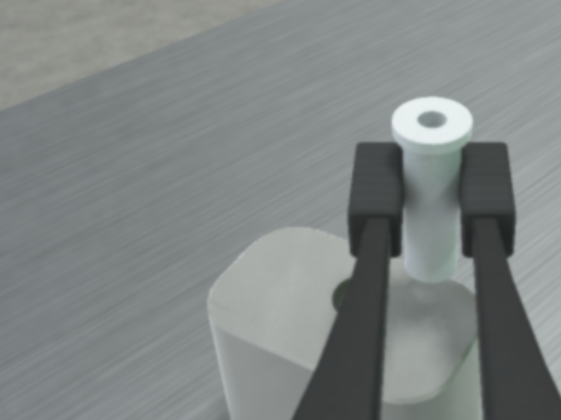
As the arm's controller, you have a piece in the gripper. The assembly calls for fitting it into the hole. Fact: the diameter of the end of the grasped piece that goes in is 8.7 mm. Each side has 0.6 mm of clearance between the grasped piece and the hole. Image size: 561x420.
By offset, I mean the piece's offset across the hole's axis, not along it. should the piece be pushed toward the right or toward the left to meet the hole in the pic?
toward the left
